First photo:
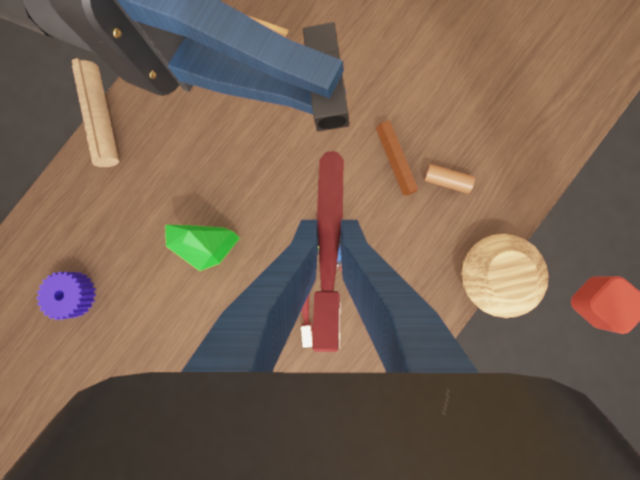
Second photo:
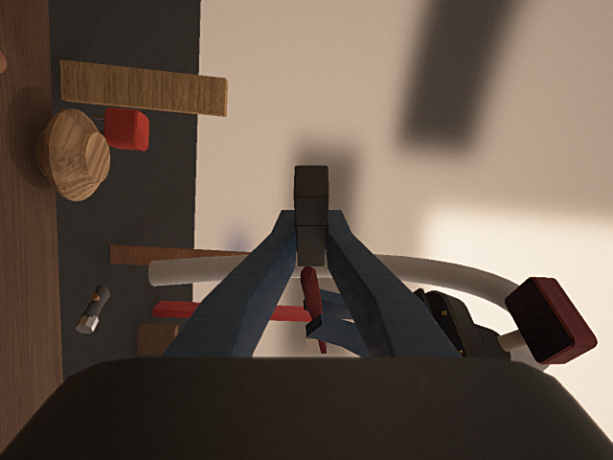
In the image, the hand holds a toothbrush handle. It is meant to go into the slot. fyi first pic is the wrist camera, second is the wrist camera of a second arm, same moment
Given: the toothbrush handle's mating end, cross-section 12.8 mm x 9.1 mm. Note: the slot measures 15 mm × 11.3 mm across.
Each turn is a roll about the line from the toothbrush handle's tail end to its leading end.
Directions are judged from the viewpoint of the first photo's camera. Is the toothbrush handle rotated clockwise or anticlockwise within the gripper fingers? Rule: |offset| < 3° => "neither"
anticlockwise
